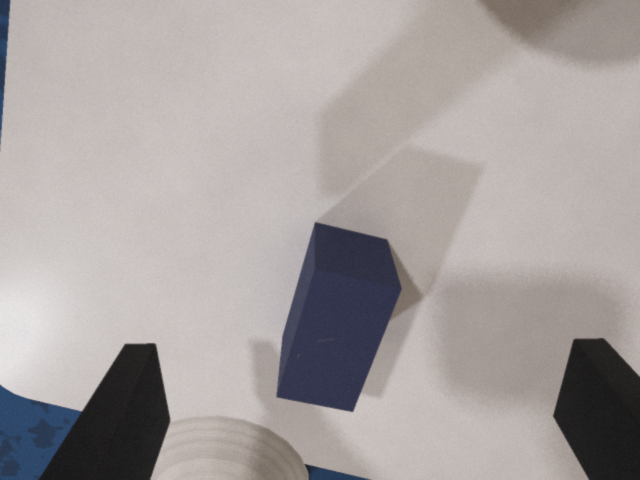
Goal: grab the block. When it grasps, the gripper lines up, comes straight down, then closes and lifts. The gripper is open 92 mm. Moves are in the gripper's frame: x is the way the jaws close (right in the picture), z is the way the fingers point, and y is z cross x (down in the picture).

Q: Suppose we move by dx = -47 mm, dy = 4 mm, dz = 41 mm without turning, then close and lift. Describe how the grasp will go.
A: A finger hits the block on the way in.

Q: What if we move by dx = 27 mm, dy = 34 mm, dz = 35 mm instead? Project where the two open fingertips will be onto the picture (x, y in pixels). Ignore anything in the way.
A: [292, 388] and [575, 385]

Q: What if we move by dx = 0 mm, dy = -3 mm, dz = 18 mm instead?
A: [180, 327] and [534, 323]
